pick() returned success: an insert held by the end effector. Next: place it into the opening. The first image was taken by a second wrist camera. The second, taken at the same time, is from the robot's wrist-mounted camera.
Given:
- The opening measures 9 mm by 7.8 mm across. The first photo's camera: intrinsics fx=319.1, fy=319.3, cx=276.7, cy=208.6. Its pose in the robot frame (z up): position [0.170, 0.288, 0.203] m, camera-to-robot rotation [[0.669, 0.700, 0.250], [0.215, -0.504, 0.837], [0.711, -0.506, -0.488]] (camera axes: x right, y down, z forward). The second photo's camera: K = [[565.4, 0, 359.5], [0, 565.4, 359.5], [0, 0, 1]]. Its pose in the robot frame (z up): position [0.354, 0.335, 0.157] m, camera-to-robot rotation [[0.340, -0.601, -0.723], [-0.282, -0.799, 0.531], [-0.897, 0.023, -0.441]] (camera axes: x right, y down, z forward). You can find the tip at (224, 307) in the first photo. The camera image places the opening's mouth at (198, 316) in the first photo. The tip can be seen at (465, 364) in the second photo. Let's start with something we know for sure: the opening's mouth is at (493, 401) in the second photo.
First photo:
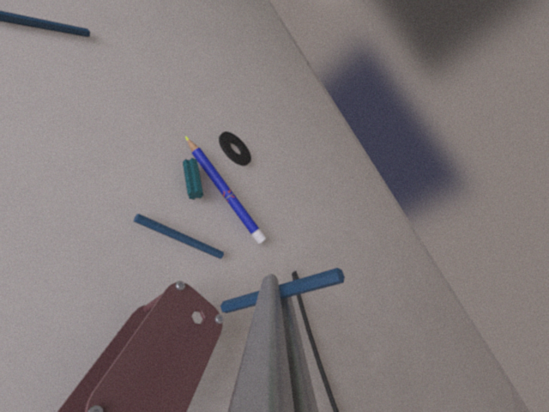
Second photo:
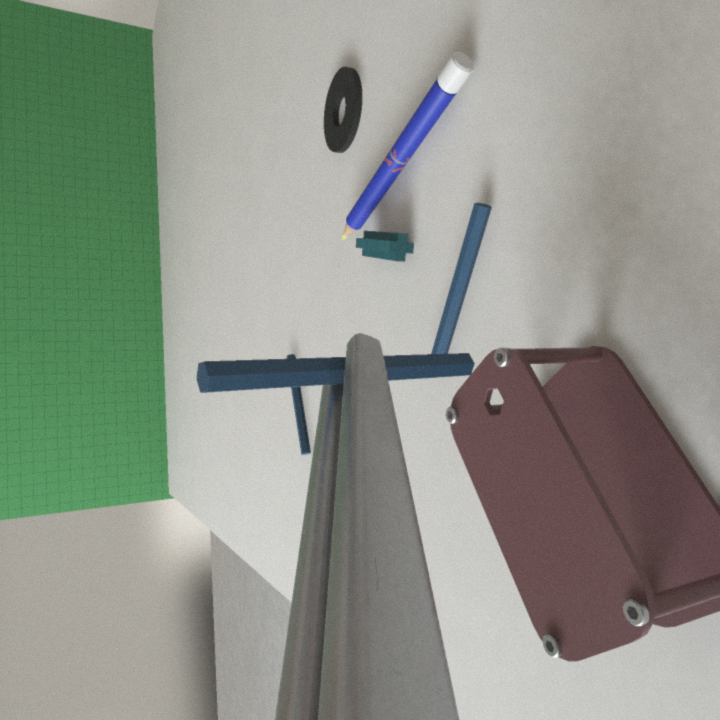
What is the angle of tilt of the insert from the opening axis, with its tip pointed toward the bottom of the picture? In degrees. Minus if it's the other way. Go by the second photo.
-1
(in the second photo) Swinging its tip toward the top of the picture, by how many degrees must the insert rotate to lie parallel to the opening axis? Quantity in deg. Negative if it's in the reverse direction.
-1
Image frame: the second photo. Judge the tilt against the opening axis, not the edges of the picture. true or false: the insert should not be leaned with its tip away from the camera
true
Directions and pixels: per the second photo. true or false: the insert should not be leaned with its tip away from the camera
true
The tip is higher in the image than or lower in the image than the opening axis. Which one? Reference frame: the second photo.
Higher
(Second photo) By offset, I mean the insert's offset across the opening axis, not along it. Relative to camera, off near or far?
Near
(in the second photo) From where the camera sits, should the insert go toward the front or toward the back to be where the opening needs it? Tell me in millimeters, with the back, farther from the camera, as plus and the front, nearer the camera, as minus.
+2 mm
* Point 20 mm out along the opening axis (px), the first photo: (219, 304)
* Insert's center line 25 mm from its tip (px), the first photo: (254, 299)
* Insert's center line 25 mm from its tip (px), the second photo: (402, 367)
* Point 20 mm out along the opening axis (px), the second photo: (440, 405)
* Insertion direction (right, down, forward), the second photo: [0.90, -0.02, 0.44]
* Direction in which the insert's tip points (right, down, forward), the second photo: [0.81, -0.03, 0.59]
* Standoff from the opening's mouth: 11 mm
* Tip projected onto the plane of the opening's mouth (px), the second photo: (494, 363)
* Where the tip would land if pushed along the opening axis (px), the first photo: (213, 313)
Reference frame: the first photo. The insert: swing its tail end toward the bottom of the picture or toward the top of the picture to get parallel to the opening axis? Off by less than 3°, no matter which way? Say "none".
Up
